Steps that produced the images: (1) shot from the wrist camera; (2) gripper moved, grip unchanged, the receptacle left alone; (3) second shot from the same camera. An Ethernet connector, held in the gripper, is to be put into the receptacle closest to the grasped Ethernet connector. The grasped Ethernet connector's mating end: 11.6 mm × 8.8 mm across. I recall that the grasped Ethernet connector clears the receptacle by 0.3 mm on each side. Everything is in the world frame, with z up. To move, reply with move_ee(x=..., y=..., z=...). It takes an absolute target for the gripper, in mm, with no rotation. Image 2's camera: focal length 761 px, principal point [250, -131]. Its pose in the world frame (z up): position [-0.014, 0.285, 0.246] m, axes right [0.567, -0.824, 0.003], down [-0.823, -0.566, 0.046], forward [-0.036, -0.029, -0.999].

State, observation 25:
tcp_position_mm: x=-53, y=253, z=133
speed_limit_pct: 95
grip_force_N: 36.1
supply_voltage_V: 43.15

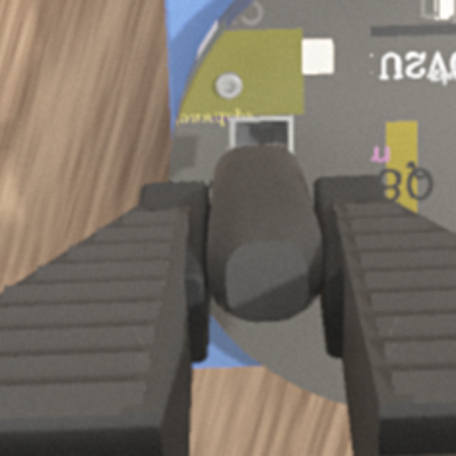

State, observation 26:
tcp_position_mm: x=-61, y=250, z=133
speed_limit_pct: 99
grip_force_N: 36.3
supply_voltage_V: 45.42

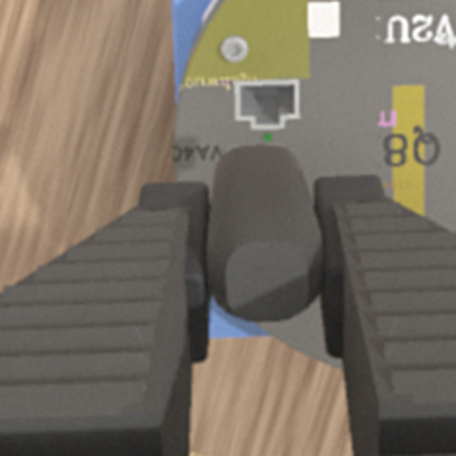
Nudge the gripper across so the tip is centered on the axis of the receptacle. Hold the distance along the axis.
move_ee(x=-58, y=248, z=133)
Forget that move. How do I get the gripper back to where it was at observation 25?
move_ee(x=-53, y=253, z=133)
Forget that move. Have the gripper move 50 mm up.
move_ee(x=-61, y=250, z=183)
